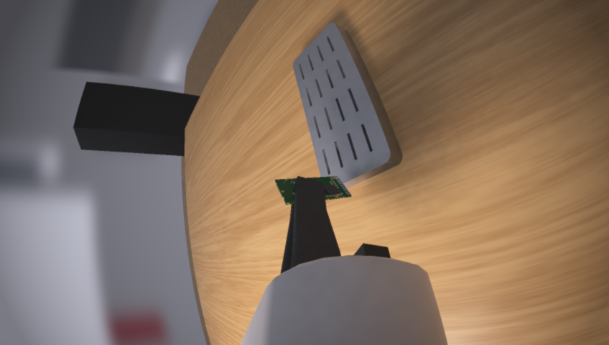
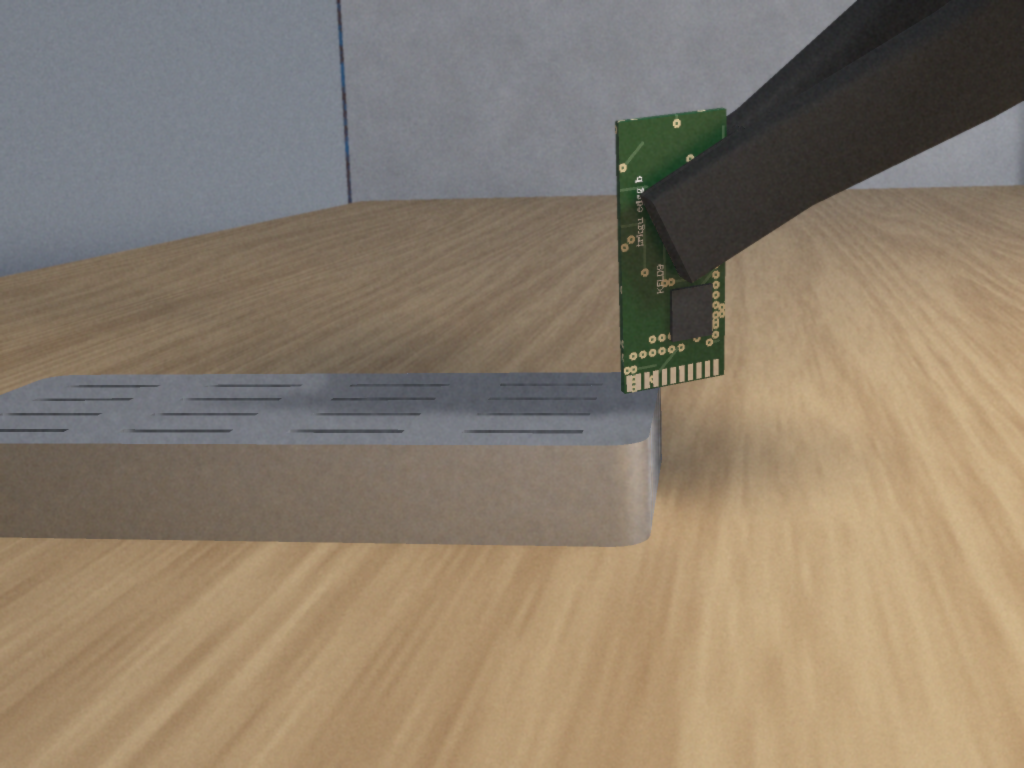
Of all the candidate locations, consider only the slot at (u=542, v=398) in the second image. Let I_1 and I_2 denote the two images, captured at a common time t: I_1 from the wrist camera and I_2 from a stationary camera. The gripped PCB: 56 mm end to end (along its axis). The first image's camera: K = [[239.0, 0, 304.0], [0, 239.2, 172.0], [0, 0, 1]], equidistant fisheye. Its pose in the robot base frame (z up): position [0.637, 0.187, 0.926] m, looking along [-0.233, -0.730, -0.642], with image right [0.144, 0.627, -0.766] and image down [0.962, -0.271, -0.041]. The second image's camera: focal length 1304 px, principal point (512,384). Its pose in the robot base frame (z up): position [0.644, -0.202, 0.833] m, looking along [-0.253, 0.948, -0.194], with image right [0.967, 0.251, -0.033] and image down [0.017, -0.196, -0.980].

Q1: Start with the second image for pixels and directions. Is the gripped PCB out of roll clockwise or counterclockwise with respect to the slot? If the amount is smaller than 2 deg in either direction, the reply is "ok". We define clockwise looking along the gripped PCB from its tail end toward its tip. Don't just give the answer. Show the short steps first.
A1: Across its tip, its midline runs from (622,393) to (722,374)
Matched to the slot, that would run from (618,383) to (729,383)
So it's rolled about 28° counterclockwise
Answer: counterclockwise
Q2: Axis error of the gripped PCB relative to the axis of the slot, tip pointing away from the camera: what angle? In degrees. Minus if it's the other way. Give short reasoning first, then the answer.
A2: If it were straight, the gripped PCB would be seen about 79° from end-on
It's seen about 68° from end-on
Its tail end leans 79 - 68 = 11° toward the camera, so its tip points away from the camera
Answer: 11
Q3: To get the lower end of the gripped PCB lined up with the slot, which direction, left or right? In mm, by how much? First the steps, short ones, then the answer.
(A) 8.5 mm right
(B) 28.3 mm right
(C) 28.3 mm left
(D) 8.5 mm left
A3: Tip at (673,383), slot at (542,398)
Gap along the axis ≈ 6.2 mm
Pushed straight in, it lands at (673,412)
Its miss has a component of 130.7 px right
Scale that way ≈ 4.62 px/mm
Offset = 130.7 / 4.62 = 28.3 mm
Answer: C
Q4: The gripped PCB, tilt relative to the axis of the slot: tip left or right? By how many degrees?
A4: 0 deg
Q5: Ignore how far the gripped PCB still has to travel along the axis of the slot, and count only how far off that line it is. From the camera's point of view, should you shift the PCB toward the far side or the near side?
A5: The far side
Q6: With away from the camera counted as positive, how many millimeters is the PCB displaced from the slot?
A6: -16.5 mm
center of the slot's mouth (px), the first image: (352,146)
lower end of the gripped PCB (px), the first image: (344,186)
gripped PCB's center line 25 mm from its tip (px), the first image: (318,188)
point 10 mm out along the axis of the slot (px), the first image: (344,144)
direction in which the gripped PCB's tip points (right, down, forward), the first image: [0.86, -0.04, 0.50]
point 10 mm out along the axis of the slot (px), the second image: (541,354)
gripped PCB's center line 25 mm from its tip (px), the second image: (672,268)
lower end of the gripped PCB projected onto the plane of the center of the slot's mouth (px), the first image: (349,186)
